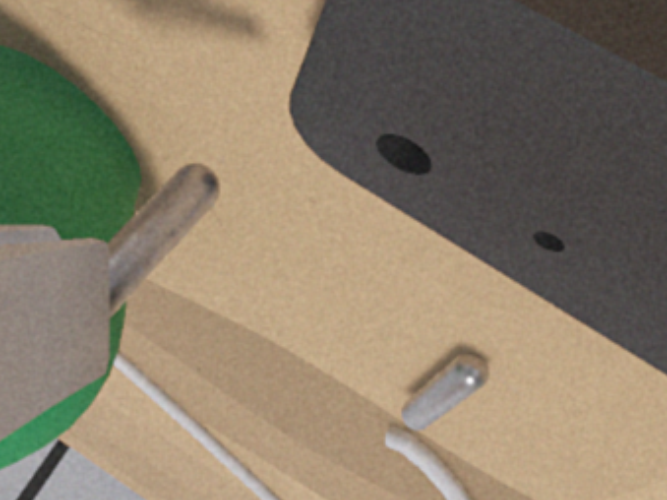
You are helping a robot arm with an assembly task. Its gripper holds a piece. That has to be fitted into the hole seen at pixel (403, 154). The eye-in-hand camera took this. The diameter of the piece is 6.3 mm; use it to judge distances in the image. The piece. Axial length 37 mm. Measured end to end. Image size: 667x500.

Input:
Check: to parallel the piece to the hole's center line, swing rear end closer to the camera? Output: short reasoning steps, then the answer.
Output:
Leading end at x=211, y=170
10 mm back along its center line: x=157, y=227
If it were straight, that would be at x=167, y=231
The difference has a component of 3.8 px farther from the camera
At about 2.96 px/mm, that's 3.8 / 2.96 = 1.3 mm
Its rear end leans asin(1.3 / 10) = 7° that way, so its leading end points closer to the camera
So: Yes
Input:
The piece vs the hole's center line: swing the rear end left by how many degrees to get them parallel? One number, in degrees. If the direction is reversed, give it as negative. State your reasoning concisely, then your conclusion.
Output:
Leading end at x=211, y=170
10 mm back along its center line: x=157, y=227
If it were straight, that would be at x=167, y=231
The difference has a component of 11.1 px left
At about 8.23 px/mm, that's 11.1 / 8.23 = 1.3 mm
Its rear end leans asin(1.3 / 10) = 7° that way, so its leading end points right
So: -7
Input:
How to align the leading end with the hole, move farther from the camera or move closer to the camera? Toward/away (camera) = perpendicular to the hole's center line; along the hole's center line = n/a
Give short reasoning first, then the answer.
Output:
Leading end at x=211, y=170, hole at x=403, y=154
Gap along the axis ≈ 10.9 mm
Pushed straight in, it lands at x=255, y=109
Its miss has a component of 43.0 px farther from the camera
Scale that way ≈ 4.08 px/mm
Offset = 43.0 / 4.08 = 10.5 mm
So: Closer
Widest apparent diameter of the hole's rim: 61 px
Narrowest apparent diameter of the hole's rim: 31 px
